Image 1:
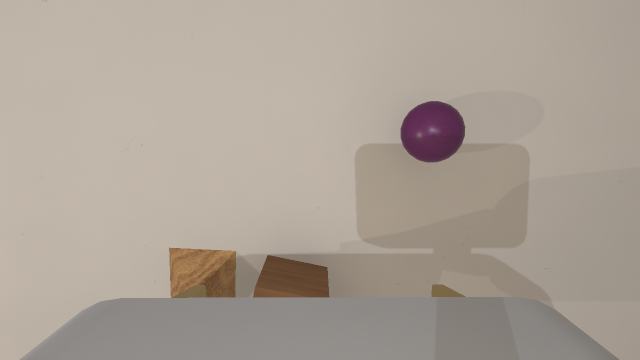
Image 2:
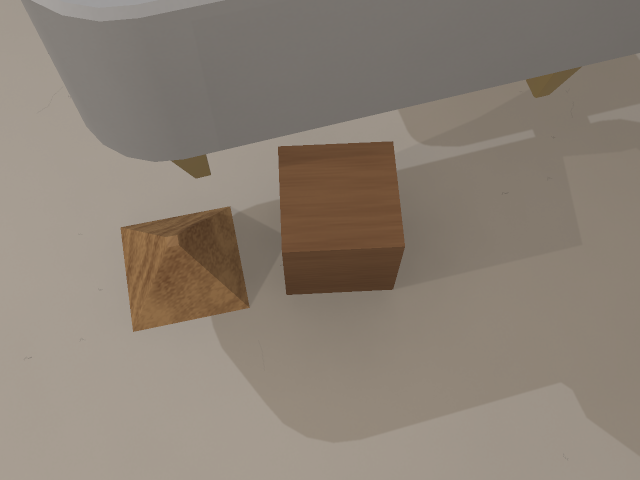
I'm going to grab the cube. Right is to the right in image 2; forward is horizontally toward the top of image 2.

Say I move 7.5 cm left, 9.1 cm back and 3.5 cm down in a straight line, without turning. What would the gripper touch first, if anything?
The cube
